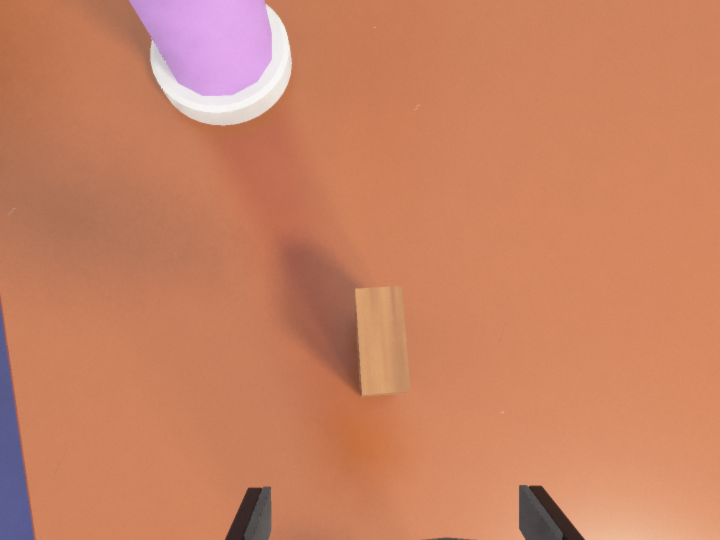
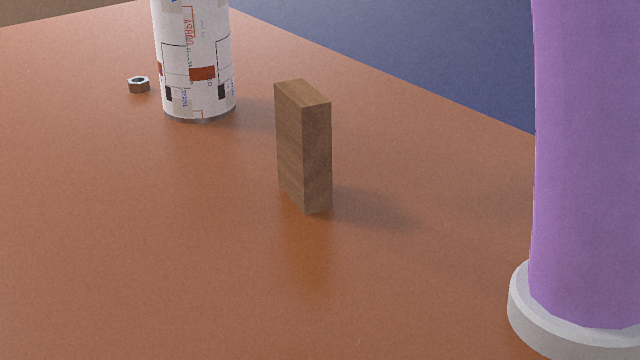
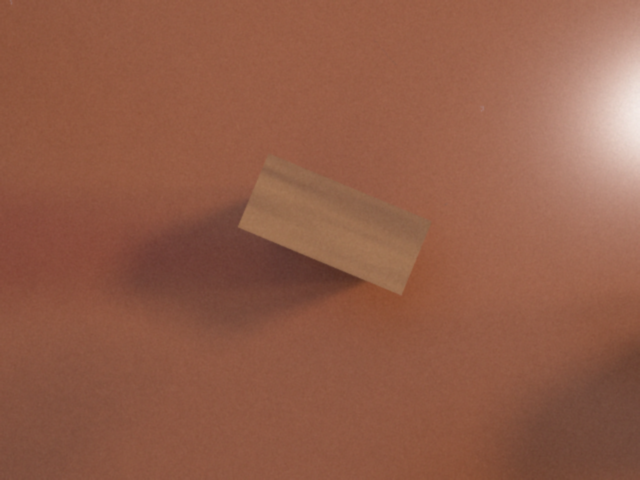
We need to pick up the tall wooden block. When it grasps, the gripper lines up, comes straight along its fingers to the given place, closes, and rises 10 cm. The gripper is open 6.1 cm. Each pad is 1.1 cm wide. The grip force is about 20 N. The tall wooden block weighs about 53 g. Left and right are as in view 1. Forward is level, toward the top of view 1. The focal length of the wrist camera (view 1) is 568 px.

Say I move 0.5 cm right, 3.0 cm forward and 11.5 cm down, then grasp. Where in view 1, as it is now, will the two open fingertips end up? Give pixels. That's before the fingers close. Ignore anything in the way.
(319, 392) and (453, 391)

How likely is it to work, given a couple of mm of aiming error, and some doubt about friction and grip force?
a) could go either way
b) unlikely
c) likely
a

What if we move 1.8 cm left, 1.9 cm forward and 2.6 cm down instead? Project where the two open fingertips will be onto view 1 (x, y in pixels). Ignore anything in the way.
(225, 423) and (429, 422)

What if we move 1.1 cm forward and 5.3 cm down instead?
(294, 444) and (472, 443)

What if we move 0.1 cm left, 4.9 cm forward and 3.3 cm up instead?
(251, 288) and (542, 287)

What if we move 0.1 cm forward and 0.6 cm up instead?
(267, 509) and (525, 507)
